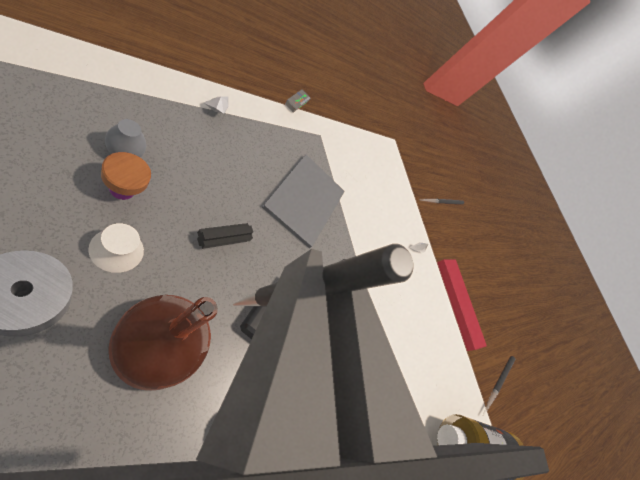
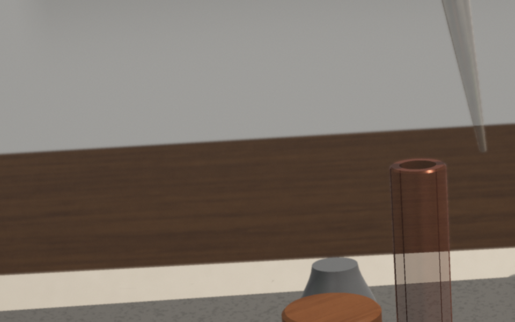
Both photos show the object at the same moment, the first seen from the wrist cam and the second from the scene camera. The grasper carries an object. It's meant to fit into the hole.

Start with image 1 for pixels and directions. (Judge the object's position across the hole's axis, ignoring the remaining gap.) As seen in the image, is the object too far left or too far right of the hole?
Too far right
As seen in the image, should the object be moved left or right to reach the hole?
Left
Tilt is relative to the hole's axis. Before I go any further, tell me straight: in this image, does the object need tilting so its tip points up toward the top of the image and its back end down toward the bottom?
No
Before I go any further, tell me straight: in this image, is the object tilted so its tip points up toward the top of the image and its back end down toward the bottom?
Yes
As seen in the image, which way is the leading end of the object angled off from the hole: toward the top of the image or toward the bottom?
top
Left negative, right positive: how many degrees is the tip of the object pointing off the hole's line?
6°
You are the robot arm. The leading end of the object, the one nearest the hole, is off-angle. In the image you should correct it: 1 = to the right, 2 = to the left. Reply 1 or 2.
2
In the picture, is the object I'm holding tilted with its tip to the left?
No
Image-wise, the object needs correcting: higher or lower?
Lower
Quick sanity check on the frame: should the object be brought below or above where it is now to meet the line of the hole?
Below
